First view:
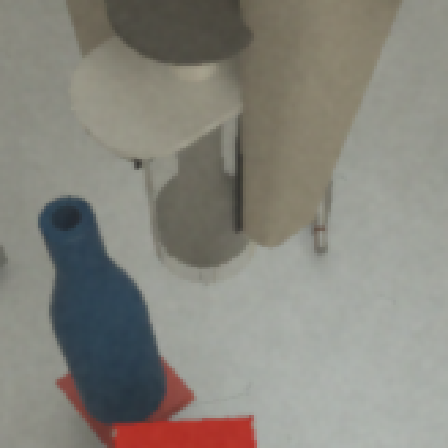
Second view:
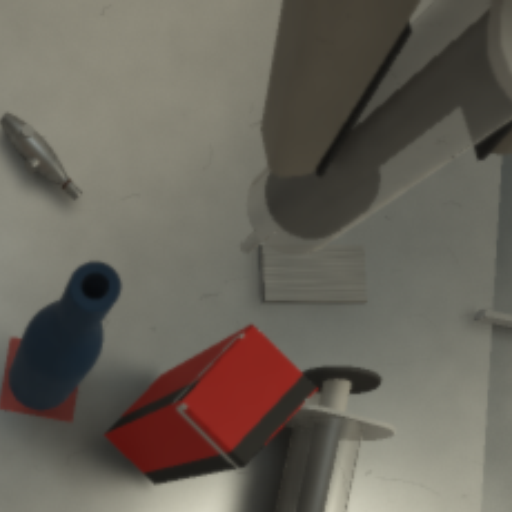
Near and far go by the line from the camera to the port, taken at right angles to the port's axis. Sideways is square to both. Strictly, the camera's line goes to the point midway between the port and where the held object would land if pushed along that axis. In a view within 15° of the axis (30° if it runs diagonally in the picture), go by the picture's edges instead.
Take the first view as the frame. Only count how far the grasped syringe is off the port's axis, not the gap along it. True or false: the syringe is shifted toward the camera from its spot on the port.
True
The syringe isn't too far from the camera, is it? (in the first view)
No, it isn't.
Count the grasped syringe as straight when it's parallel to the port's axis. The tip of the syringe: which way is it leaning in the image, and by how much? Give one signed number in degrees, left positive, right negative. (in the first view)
3°
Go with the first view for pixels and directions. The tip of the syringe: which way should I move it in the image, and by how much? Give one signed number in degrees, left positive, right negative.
-3°
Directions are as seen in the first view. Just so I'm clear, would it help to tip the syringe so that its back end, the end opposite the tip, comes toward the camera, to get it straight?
No
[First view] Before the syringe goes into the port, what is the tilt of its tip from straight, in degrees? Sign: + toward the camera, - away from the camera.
-5°
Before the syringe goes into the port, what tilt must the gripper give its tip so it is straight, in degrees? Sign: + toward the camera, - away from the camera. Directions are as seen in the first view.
+5°
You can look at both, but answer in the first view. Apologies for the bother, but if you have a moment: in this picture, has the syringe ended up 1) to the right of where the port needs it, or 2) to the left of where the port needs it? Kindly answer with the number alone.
1
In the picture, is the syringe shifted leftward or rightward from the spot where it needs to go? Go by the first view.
It's shifted rightward.
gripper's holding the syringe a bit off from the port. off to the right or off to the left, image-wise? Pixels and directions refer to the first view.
to the right
